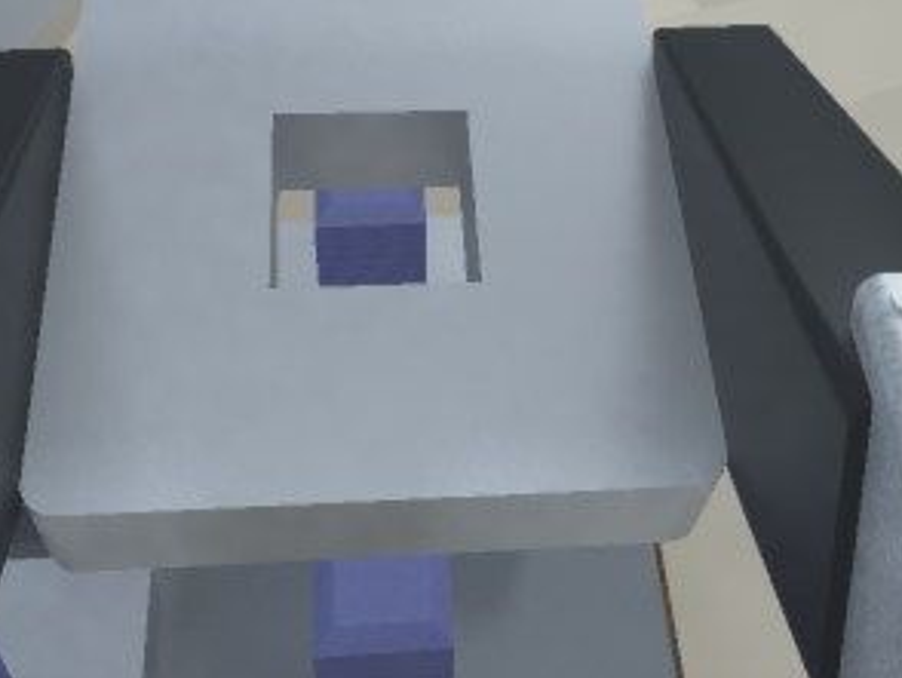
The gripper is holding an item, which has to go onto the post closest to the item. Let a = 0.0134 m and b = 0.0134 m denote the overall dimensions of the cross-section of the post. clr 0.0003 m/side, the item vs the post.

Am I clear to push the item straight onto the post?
No. Swing the item's tail end 6° away from the camera, pivoting on its lower end. Move the item 3.1 mm towards the camera. Then slide it straight on.
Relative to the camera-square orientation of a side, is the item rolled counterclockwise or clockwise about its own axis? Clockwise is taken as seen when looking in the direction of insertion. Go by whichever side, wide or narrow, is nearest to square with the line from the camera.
Counterclockwise
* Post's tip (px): (381, 574)
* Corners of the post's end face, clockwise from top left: (332, 530), (427, 525), (432, 620), (333, 626)
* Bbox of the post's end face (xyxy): [332, 525, 432, 626]
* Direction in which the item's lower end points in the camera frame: [-0.06, 0.63, 0.77]
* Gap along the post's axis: 46.5 mm
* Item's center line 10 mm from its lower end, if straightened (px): (368, 185)
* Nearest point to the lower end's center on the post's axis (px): (371, 303)
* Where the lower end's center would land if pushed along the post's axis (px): (381, 543)
